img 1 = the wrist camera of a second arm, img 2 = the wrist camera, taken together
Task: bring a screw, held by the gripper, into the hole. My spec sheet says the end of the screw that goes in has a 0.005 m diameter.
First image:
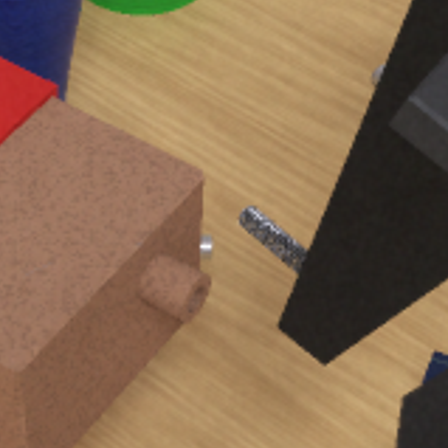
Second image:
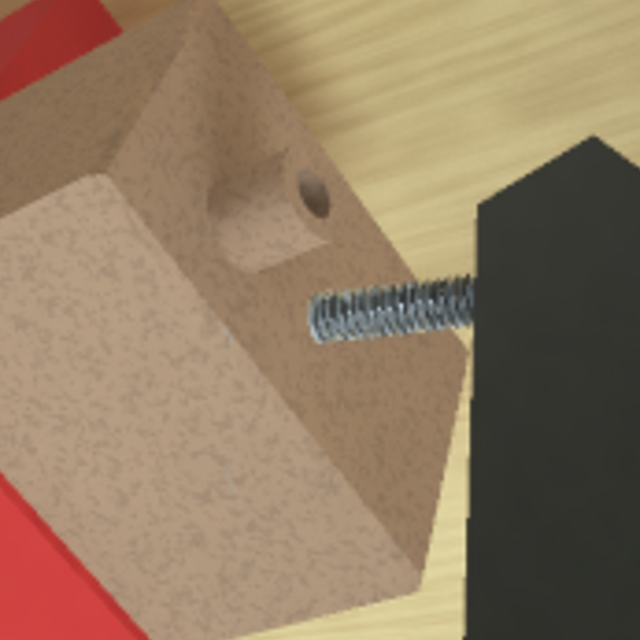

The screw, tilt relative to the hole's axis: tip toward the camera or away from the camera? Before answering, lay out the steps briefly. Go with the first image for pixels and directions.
If it were straight, the screw would be seen about 70° from end-on
It's seen about 61° from end-on
Its tail end leans 70 - 61 = 9° toward the camera, so its tip points away from the camera
=> Away
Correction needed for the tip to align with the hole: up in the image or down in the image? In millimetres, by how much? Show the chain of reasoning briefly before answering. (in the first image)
Tip at [246, 214], hole at [195, 299]
Gap along the axis ≈ 9.8 mm
Pushed straight in, it lands at [205, 194]
Its miss has a component of 97.4 px up in the image
Scale that way ≈ 4.83 px/mm
Offset = 97.4 / 4.83 = 20.2 mm
=> Down, 20.2 mm
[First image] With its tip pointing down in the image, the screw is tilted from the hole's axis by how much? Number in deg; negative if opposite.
-12
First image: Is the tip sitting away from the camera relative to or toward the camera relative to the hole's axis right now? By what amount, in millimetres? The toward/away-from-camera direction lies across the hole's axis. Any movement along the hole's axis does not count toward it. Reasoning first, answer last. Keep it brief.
The first image: tip at [246, 214], hole at [195, 299]
The second image: tip at [316, 318], hole at [313, 192]
Let g be the gap along the axis, d the offset away from the first image's camera, and s the offset downward in the first image
s ≈ -20.2 mm
In the first image it looks 1.1 mm out along the axis: 0.94 g + 0.35 d + 0.01 s = 1.1
In the second image it looks 11.1 mm across the axis (down is positive): -0.89 d + 0.46 s = 11.1
Solving: g = 9.9 mm, d = -22.9 mm
=> Toward, 22.9 mm
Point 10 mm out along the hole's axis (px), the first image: [234, 319]
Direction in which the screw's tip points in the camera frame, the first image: [-0.65, -0.62, 0.45]
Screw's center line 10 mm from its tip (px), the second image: [416, 306]
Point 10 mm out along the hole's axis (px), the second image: [386, 160]
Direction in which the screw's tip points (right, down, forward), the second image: [-0.90, 0.15, 0.42]
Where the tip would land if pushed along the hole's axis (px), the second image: [236, 349]
